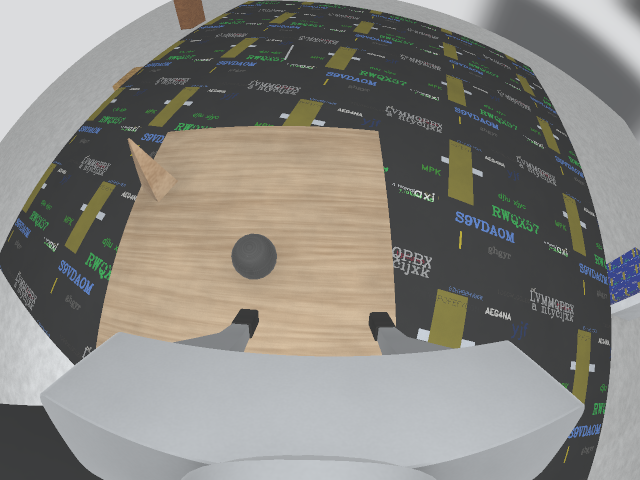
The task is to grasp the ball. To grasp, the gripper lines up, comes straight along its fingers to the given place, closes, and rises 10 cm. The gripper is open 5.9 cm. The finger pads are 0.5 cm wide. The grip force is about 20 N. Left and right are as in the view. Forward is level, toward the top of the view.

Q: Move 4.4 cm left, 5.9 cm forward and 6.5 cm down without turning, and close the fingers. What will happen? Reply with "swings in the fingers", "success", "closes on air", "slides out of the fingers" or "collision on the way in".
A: success
